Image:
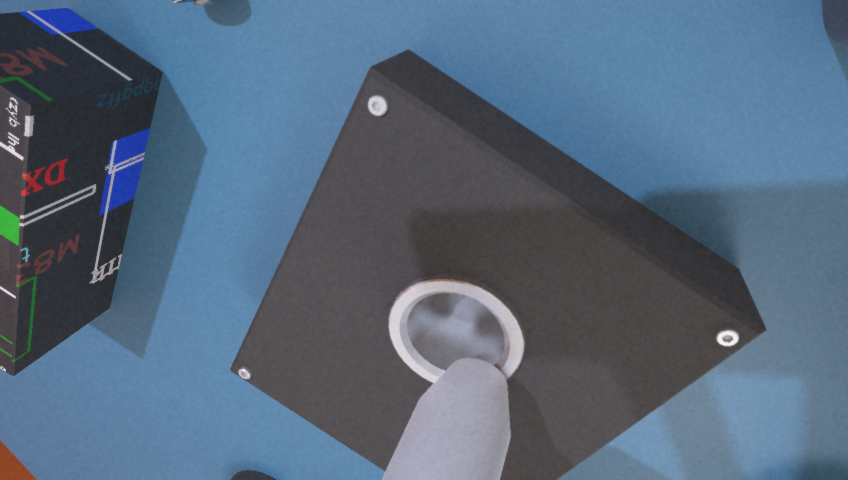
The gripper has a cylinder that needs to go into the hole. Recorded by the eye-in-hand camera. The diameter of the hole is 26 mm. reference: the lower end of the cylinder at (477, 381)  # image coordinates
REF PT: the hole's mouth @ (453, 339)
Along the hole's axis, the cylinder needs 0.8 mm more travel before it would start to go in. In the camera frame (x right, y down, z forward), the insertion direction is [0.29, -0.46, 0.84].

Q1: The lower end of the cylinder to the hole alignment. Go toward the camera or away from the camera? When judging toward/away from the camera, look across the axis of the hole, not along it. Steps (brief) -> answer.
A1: Tip at (477, 381), hole at (453, 339)
Gap along the axis ≈ 0.8 mm
Pushed straight in, it lands at (478, 379)
Its miss has a component of 28.8 px away from the camera
Scale that way ≈ 2.87 px/mm
Offset = 28.8 / 2.87 = 10.0 mm
=> toward
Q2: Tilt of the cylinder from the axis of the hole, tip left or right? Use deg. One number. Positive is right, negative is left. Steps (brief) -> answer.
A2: Tip at (477, 381)
20 mm back along its center line: (454, 443)
If it were straight, that would be at (459, 441)
The difference has a component of 4.0 px left
At about 4.43 px/mm, that's 4.0 / 4.43 = 0.9 mm
Its back end leans asin(0.9 / 20) = 3° that way, so its tip points right
=> 3
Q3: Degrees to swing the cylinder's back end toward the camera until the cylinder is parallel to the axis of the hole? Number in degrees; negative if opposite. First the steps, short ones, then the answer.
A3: If it were straight, the cylinder would be seen about 45° from end-on
It's seen about 49° from end-on
Its back end leans 49 - 45 = 4° away from the camera, so its tip points toward the camera
=> 4
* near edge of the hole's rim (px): (464, 300)
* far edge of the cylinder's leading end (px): (470, 399)
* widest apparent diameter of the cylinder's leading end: 62 px
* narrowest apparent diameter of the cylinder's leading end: 41 px
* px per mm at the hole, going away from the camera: 3.0
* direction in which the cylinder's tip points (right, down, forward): [0.34, -0.50, 0.79]
